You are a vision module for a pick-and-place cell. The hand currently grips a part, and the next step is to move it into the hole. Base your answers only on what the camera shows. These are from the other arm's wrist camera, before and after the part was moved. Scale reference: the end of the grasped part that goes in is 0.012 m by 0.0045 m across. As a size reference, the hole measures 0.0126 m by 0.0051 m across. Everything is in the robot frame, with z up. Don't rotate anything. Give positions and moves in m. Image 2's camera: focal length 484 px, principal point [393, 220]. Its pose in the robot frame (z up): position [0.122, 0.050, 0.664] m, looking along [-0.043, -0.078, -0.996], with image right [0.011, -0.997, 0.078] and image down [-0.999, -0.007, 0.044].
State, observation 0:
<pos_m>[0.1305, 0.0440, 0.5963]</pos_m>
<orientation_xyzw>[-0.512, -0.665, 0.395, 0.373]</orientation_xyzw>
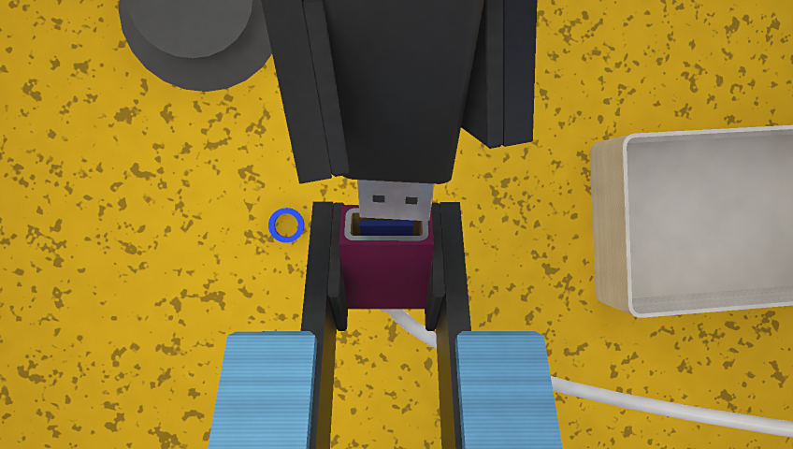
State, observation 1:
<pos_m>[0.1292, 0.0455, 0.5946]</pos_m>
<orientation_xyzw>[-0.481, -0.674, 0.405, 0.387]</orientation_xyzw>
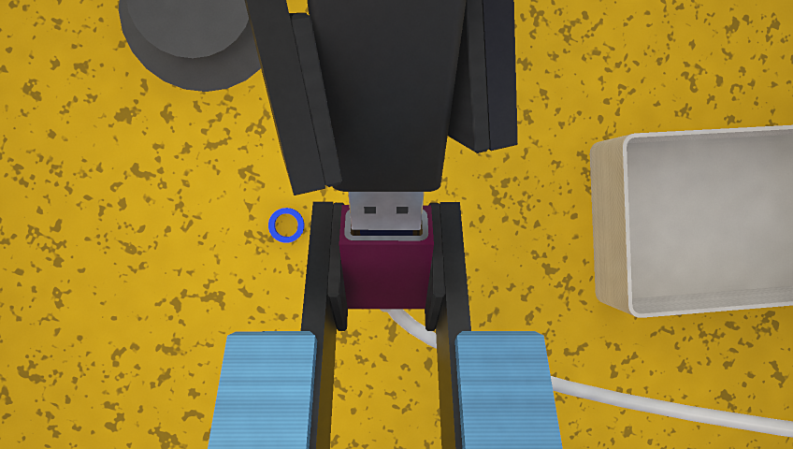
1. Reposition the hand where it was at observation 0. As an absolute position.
[0.1305, 0.0440, 0.5963]
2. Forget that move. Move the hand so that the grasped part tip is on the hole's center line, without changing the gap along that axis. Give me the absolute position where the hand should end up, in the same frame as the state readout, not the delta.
[0.1290, 0.0454, 0.5948]
